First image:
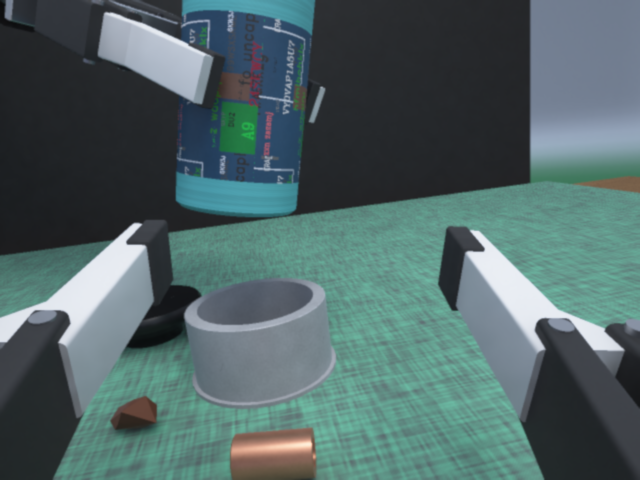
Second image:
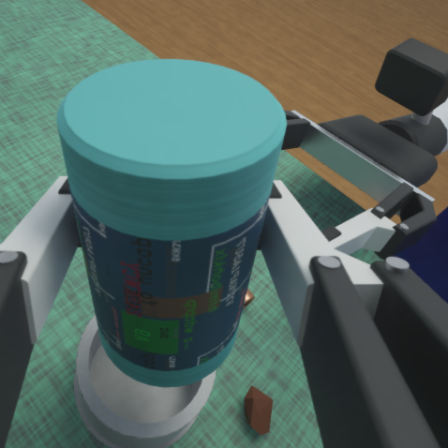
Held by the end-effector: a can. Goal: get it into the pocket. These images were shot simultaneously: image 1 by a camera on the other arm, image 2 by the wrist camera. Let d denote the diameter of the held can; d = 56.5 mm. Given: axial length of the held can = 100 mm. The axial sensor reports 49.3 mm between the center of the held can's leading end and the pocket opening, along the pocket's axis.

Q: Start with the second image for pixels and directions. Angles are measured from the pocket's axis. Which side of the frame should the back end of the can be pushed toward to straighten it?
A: Right
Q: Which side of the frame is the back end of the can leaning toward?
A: Left
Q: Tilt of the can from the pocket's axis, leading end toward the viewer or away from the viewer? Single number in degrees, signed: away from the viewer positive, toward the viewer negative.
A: -6.3
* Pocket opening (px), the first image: (255, 300)
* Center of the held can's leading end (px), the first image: (237, 206)
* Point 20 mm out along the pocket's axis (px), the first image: (250, 263)
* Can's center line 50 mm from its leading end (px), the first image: (243, 99)
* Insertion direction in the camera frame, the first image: [0.11, 0.97, 0.23]
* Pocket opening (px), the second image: (148, 356)
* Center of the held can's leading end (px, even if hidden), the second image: (168, 318)
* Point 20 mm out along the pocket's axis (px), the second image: (152, 342)
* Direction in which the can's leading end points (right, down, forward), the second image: [-0.03, 0.76, 0.65]
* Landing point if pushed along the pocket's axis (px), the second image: (154, 356)
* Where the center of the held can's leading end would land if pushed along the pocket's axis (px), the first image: (251, 302)
